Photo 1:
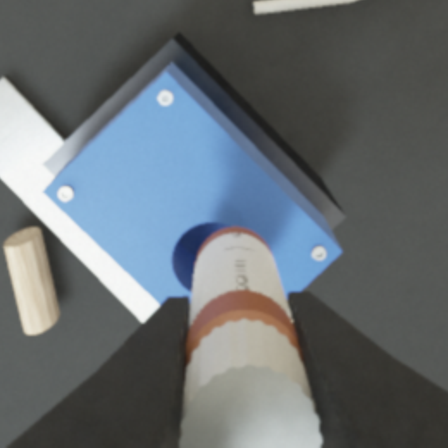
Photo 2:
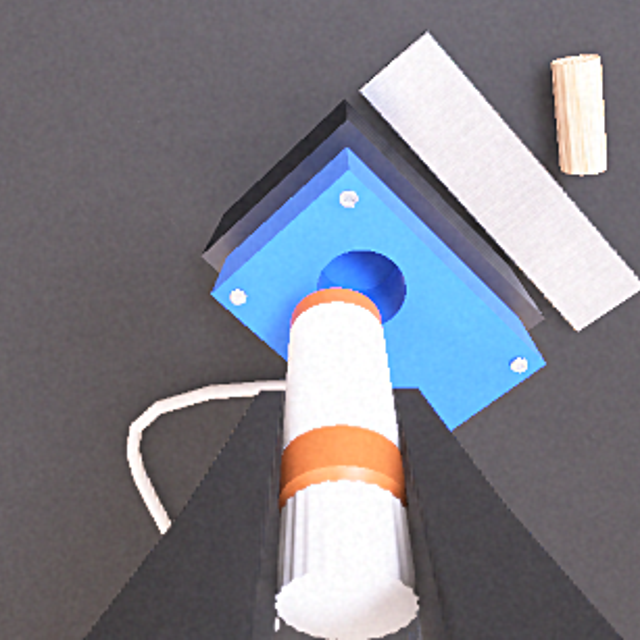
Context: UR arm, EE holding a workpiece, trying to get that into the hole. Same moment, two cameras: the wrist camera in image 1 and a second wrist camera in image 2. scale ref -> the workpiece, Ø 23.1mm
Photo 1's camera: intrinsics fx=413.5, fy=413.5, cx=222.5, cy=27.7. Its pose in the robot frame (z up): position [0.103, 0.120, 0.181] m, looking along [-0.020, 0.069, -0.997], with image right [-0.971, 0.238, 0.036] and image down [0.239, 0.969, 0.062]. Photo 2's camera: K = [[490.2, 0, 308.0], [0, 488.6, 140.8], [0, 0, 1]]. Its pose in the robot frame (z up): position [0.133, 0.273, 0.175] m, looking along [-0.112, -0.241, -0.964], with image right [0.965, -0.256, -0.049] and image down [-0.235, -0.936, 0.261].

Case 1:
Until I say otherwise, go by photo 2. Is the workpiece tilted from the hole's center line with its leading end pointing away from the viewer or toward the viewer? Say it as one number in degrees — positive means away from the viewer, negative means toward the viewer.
-10.0
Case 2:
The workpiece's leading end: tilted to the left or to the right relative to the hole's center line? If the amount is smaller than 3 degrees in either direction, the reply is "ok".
ok
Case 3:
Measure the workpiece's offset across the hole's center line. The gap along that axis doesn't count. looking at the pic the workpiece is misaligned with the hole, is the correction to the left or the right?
to the right
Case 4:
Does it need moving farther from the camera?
No.
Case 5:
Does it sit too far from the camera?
Yes.
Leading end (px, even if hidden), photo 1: [234, 265]
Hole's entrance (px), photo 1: [210, 259]
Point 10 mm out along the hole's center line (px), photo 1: [211, 281]
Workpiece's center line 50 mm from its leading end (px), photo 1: [246, 395]
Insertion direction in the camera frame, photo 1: [-0.04, -0.06, 1.00]
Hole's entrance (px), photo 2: [361, 290]
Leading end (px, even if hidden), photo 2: [335, 316]
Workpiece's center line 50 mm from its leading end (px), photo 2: [344, 537]
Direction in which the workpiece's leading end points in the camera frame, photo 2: [0.02, -0.42, 0.91]
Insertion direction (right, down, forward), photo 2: [0.05, -0.26, 0.96]
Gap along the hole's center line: 7.7 mm
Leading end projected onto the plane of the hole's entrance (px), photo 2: [335, 300]
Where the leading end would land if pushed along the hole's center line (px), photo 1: [233, 249]
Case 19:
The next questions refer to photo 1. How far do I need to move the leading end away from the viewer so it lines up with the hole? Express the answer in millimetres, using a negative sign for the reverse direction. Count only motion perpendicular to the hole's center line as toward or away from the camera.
2.8
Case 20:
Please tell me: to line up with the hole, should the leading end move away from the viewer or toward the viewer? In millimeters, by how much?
Away, 2.8 mm
